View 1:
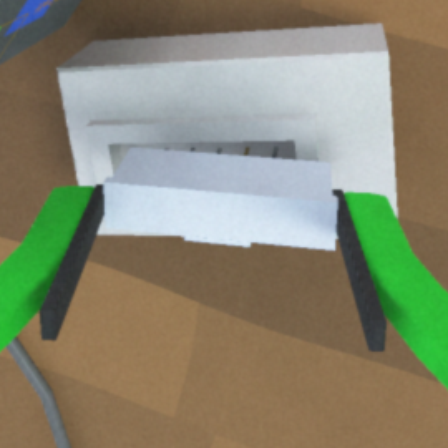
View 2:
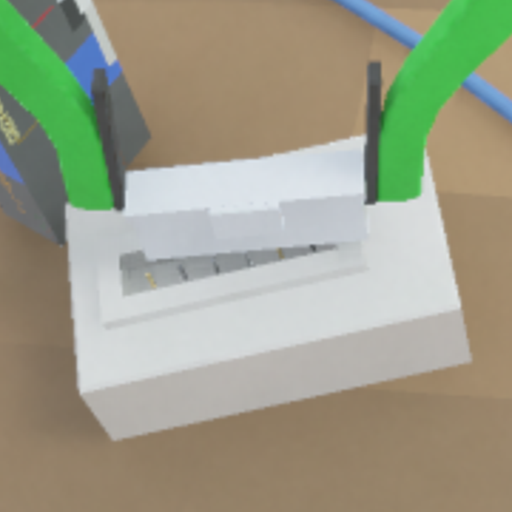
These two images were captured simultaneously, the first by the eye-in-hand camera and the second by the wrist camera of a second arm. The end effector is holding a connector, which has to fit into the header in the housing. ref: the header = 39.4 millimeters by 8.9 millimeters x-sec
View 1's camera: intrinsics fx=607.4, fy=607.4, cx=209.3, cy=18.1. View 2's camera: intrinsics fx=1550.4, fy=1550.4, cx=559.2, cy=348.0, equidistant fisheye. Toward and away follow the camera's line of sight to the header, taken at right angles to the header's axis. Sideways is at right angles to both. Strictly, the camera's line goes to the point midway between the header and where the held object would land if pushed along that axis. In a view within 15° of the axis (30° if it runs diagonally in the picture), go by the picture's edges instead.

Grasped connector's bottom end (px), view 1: [228, 173]
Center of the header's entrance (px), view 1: [200, 162]
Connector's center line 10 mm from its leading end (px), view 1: [220, 200]
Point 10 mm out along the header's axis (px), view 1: [188, 187]
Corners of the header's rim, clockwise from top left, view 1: [108, 144], [294, 140], [298, 181], [114, 182]
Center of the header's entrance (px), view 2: [226, 251]
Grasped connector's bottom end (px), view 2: [257, 230]
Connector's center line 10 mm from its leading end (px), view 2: [247, 198]
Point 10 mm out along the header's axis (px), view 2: [213, 222]
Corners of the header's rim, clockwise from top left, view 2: [118, 255], [330, 206], [338, 248], [122, 297]
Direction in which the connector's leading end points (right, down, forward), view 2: [-0.01, 0.47, 0.88]
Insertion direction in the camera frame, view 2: [0.04, 0.46, 0.89]
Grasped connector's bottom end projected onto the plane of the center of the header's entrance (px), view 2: [262, 244]
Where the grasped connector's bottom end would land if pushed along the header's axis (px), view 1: [232, 162]
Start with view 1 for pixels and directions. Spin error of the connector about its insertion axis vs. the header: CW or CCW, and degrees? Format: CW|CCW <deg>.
CW 7
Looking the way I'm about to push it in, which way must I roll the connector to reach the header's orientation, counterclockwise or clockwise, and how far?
Counterclockwise, 7°.
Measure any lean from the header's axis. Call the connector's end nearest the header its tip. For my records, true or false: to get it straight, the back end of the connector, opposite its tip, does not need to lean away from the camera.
False
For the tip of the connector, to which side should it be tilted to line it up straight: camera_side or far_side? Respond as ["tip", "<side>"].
["tip", "camera_side"]
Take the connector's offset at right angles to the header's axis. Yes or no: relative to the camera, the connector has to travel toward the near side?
No
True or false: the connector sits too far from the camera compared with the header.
False
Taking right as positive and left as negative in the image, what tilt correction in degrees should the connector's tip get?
2°
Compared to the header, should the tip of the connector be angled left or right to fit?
Right.
